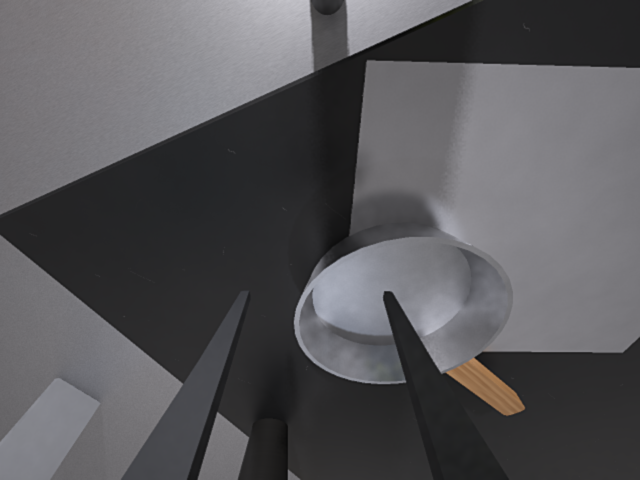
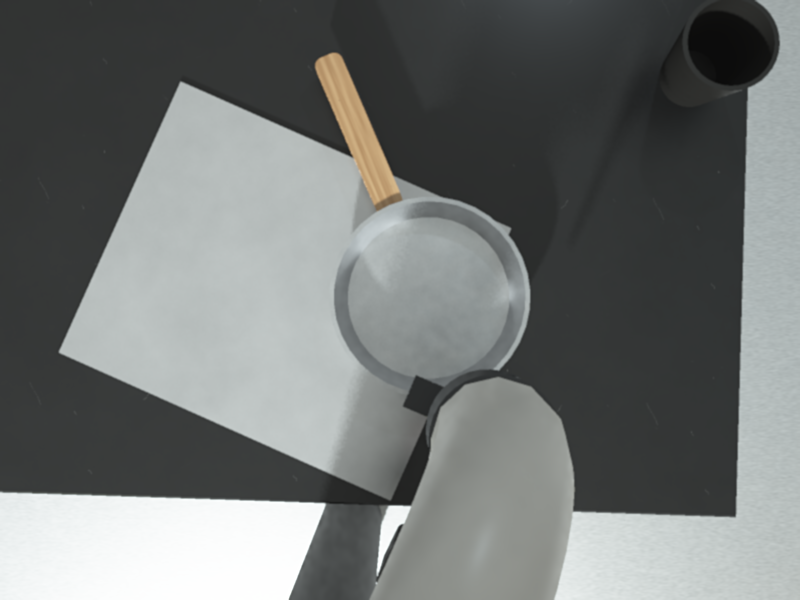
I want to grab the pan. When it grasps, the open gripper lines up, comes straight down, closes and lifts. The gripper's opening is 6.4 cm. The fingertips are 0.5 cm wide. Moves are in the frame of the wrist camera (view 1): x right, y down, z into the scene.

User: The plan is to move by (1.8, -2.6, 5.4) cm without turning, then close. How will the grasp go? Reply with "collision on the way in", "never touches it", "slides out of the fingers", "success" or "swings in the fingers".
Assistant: swings in the fingers

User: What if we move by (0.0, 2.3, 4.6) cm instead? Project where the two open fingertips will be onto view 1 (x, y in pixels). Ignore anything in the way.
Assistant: (269, 314) and (366, 314)

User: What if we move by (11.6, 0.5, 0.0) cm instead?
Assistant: (492, 303) and (624, 304)

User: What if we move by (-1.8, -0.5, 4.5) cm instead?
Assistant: (241, 271) and (339, 272)

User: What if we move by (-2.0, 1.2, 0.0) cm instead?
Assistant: (207, 320) and (341, 320)

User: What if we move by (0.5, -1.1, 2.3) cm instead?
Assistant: (269, 265) and (382, 266)

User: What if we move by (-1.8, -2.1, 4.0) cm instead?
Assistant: (239, 247) and (340, 248)

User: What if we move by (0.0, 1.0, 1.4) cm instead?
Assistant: (257, 308) and (377, 308)

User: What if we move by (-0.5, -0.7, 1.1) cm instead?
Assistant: (247, 275) and (369, 276)
